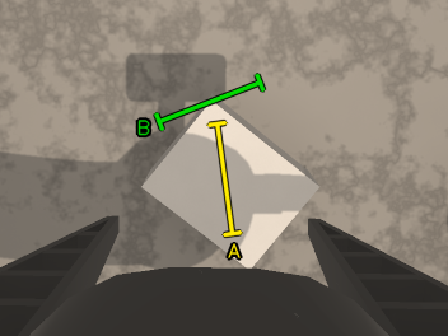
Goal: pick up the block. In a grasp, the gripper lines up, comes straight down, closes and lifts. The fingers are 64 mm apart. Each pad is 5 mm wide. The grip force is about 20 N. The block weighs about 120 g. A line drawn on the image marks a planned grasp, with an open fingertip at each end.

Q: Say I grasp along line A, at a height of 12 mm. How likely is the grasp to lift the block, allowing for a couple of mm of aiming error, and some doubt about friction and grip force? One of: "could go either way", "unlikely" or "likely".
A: unlikely
